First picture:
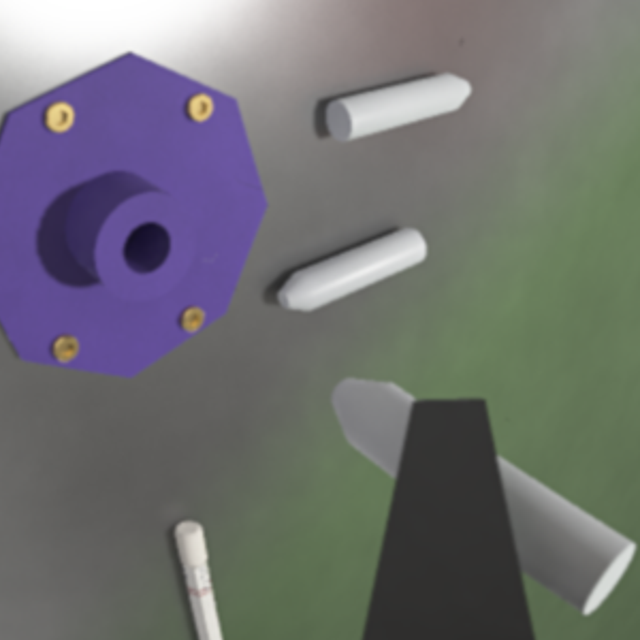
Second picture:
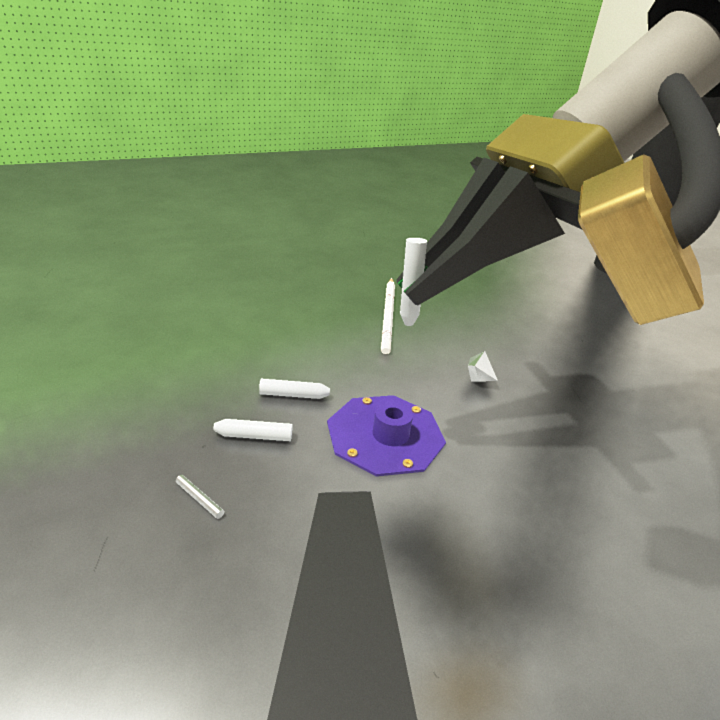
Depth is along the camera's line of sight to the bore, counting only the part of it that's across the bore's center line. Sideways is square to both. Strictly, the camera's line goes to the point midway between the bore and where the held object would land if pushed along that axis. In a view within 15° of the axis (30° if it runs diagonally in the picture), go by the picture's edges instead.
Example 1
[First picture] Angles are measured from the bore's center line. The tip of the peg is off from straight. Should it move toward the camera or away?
away
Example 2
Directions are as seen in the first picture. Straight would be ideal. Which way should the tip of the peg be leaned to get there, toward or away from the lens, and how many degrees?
Away from the lens, 7°
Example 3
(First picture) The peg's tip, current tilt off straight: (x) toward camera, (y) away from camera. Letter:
x
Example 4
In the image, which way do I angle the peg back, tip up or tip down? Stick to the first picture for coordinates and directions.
Tip down
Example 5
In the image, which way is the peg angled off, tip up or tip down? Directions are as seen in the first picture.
Tip up
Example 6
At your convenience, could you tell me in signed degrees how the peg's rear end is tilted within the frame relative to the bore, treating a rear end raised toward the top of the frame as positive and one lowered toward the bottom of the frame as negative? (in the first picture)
-3°
